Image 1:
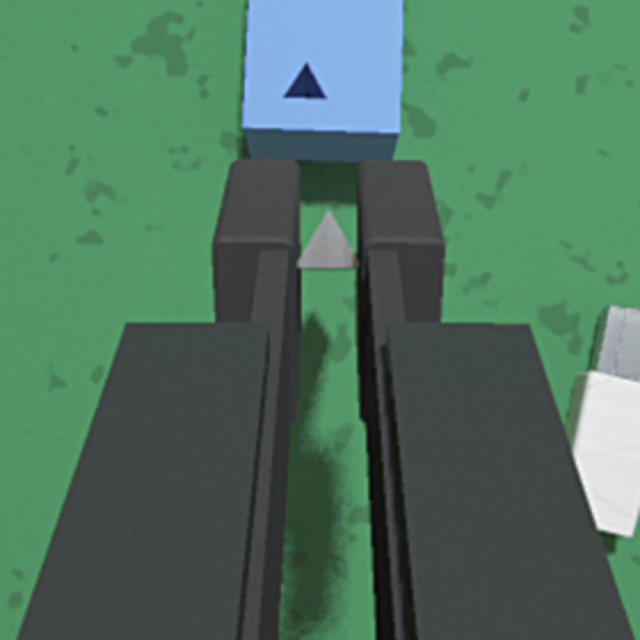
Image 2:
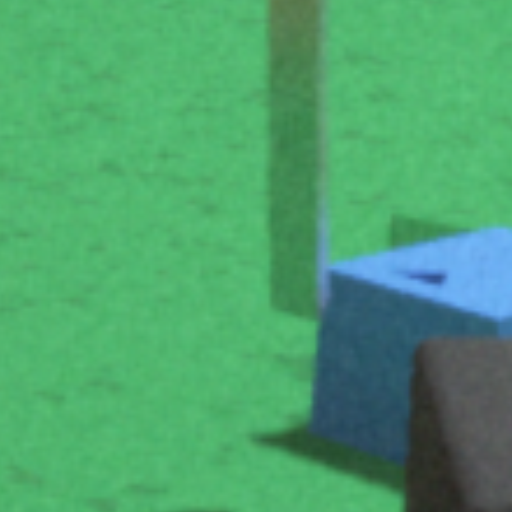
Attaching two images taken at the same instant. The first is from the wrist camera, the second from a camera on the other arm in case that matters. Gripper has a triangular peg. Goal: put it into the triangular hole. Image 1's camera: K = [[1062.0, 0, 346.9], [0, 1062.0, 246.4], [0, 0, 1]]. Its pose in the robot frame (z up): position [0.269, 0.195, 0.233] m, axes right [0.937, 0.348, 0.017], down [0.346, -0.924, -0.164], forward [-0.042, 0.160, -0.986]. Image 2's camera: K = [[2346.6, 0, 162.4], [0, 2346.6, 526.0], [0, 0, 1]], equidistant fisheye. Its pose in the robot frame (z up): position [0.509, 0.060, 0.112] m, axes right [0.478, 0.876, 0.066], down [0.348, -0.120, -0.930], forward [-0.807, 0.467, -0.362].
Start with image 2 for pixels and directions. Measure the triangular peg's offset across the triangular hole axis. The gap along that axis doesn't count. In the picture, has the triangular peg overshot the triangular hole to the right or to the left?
It has overshot to the left.
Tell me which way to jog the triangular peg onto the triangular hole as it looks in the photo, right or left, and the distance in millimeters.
Right, 16 millimeters
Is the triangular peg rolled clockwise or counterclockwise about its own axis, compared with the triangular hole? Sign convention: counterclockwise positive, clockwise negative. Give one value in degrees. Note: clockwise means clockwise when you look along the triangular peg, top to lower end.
2
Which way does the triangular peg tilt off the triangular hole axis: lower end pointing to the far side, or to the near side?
far side
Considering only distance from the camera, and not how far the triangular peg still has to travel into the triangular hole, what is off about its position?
It is too close to the camera
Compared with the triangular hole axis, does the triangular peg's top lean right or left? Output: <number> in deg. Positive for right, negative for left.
-4
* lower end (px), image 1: (328, 258)
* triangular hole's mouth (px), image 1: (305, 86)
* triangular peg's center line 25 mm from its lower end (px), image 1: (328, 256)
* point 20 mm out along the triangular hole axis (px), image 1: (303, 52)
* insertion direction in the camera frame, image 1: [-0.02, 0.16, 0.99]
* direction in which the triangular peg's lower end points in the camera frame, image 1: [-0.02, 0.03, 1.00]
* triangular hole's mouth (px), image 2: (427, 277)
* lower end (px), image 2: (304, 310)
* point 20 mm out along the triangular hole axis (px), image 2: (440, 143)
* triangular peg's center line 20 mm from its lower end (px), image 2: (305, 167)
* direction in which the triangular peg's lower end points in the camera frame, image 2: [0.02, 0.89, 0.46]
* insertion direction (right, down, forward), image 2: [-0.07, 0.93, 0.36]
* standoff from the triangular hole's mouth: 2 mm
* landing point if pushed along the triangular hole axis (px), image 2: (303, 326)
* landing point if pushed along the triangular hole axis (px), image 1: (328, 260)
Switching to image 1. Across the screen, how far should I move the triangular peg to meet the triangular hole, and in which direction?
5 mm to the left
